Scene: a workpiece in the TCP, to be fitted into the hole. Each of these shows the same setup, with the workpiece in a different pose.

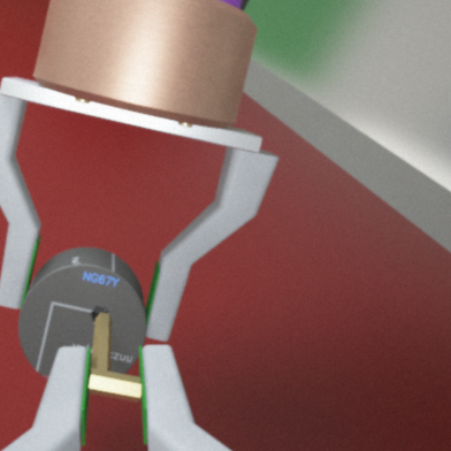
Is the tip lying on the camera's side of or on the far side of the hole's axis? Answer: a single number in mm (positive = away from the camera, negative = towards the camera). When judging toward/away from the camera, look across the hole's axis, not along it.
-0.4
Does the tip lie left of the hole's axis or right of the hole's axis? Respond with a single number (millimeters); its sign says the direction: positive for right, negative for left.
1.4
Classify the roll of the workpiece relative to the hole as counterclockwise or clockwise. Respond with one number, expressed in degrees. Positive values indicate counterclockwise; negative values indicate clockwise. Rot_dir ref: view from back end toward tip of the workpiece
1.4
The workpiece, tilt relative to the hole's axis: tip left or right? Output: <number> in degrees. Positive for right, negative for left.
0.0
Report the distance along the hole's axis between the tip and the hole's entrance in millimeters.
2.8 mm

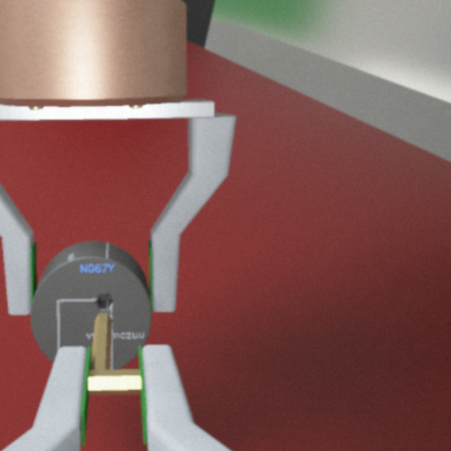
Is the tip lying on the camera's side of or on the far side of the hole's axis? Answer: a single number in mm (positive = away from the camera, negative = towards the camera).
0.0
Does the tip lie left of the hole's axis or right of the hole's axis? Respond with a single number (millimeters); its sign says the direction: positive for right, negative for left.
0.0
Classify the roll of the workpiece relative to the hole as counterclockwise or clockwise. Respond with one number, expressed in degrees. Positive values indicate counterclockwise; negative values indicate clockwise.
0.0
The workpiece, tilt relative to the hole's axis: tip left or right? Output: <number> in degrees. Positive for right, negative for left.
0.0
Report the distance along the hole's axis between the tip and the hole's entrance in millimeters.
11.7 mm

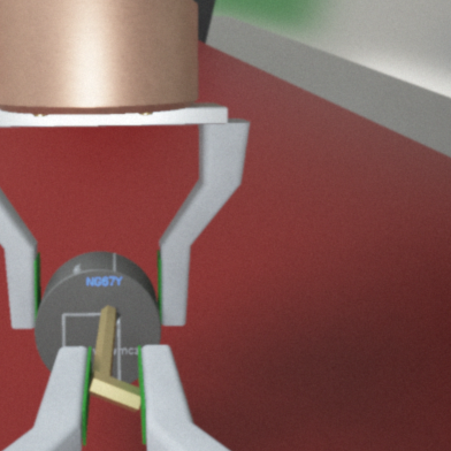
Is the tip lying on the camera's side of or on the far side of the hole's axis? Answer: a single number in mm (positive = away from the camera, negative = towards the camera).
-4.1
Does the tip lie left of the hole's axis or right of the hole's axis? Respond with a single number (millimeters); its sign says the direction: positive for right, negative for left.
-1.0
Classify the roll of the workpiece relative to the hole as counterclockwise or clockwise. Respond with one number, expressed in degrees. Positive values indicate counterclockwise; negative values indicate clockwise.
-22.8
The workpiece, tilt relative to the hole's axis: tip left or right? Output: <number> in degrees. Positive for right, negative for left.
2.8
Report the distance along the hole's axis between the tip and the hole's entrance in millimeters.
4.6 mm

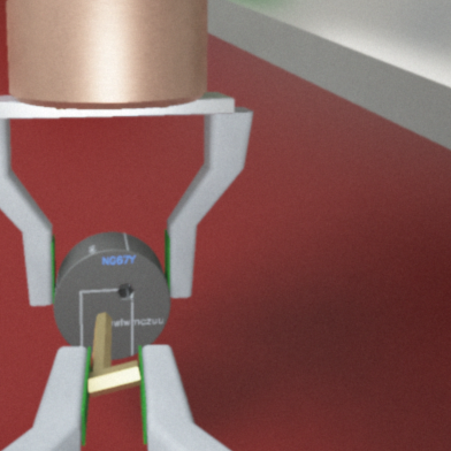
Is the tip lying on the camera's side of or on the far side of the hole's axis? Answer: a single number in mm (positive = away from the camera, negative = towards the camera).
-1.0
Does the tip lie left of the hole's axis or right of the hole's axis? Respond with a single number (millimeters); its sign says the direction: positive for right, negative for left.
-9.0
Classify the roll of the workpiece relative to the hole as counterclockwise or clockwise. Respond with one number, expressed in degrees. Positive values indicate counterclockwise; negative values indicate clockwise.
13.6
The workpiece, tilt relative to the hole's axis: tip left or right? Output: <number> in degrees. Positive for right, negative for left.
3.6
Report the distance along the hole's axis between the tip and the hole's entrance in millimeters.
16.6 mm

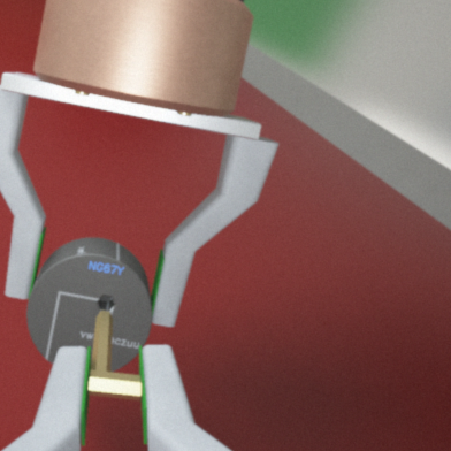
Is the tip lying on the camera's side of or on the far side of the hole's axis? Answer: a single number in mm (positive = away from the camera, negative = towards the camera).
1.5
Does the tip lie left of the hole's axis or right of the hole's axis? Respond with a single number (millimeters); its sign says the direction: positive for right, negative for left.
-0.2
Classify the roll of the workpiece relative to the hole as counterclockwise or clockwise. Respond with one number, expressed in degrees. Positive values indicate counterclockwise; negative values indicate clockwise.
4.4
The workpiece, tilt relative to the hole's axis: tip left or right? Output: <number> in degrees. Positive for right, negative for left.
0.3
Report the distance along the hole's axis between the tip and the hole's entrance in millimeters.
5.9 mm

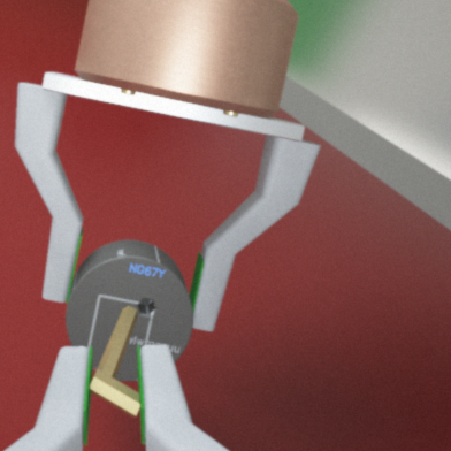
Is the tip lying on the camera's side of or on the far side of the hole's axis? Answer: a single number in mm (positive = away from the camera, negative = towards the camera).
-1.0
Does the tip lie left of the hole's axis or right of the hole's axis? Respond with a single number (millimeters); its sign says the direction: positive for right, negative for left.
-5.7
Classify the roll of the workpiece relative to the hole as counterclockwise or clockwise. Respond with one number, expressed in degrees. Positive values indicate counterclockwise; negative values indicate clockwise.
-11.3
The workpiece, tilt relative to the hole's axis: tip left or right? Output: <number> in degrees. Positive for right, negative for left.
16.4
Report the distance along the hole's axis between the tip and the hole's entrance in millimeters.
4.3 mm

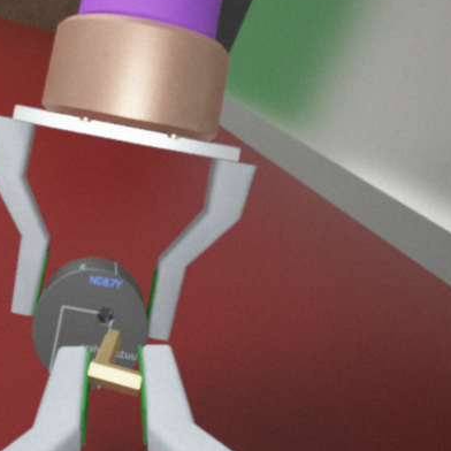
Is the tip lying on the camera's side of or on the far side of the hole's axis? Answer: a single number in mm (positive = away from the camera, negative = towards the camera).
-1.5
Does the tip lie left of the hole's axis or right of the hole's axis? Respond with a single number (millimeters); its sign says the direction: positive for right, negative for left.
2.9
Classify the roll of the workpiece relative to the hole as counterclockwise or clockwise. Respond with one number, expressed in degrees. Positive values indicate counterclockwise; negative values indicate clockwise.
-1.3
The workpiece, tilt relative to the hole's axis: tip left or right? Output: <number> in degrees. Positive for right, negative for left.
7.4
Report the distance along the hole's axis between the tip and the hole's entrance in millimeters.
20.8 mm

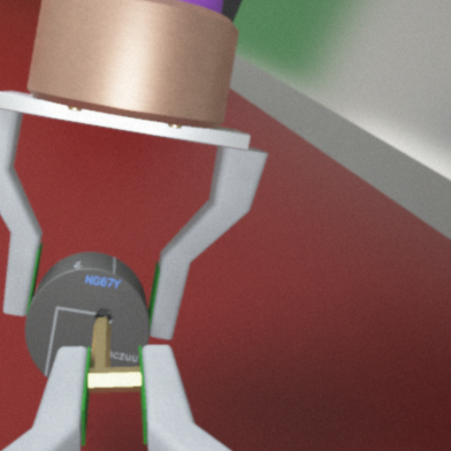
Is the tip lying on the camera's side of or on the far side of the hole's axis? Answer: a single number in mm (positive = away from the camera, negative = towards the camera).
-1.6
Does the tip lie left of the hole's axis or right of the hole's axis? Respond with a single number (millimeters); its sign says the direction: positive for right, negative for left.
-0.3
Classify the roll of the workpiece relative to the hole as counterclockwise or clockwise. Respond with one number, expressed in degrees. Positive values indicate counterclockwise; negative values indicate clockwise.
10.4
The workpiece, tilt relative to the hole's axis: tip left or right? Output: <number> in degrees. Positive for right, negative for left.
-0.3
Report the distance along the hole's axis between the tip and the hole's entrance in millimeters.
7.2 mm
